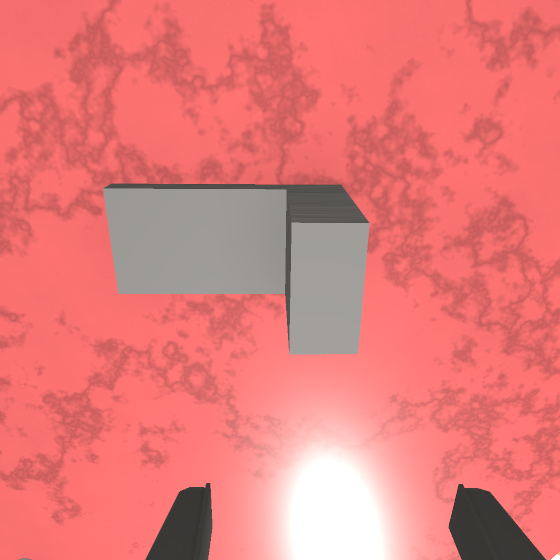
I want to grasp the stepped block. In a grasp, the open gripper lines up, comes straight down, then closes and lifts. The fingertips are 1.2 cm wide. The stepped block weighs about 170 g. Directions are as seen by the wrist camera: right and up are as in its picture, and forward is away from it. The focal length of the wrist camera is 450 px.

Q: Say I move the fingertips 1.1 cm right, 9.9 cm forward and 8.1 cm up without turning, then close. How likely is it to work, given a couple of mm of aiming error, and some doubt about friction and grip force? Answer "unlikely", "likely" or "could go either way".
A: unlikely
